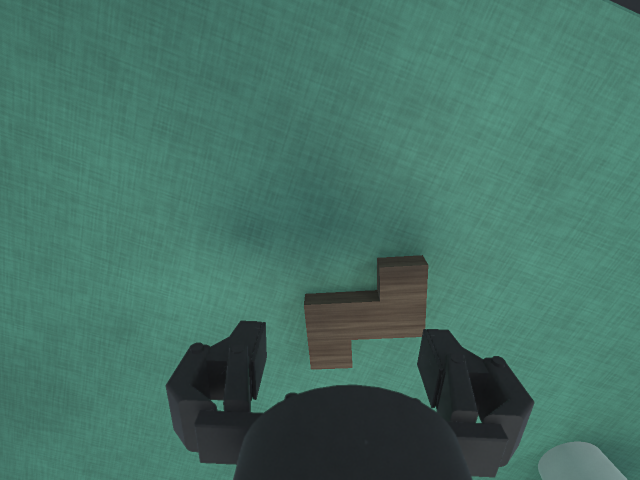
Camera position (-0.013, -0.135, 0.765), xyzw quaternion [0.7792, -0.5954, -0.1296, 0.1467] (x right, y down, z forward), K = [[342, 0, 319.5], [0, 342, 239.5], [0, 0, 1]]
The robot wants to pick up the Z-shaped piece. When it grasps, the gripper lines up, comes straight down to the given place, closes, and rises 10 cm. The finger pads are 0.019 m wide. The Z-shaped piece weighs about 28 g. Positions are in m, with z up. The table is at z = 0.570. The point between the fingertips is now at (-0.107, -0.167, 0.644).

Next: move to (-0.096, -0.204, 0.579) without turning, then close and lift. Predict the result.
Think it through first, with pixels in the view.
Open fingertips: (347, 269) and (457, 274)
Their height above the table: 0.009 m
Way in: clear.
The fingers overlap it by 0.004 m from their tips.
Width at the pads: 0.029 m
Once gripped, the pads press on it head-on.
Weight: about 28 g
Center of mass: (364, 315), 0.040 m horizontally from the middle of where it's gripped
The pads can hold that.
Answer: It's held firmly, and lifts cleanly.
